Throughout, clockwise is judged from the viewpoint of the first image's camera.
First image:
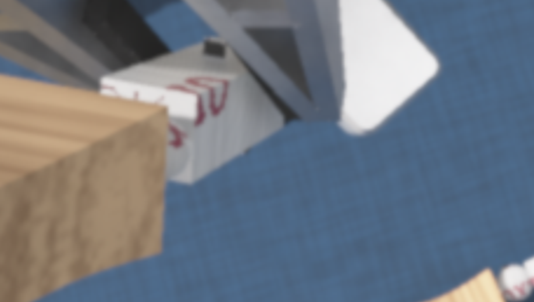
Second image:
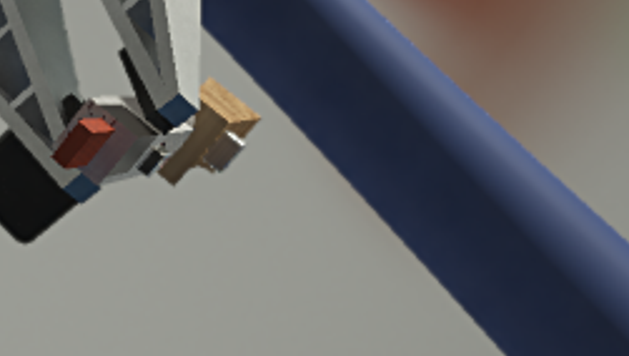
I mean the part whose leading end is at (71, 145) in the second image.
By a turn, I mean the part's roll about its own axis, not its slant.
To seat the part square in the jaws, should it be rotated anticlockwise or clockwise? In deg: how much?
11.4° anticlockwise
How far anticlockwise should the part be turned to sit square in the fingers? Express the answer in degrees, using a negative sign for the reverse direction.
11.4
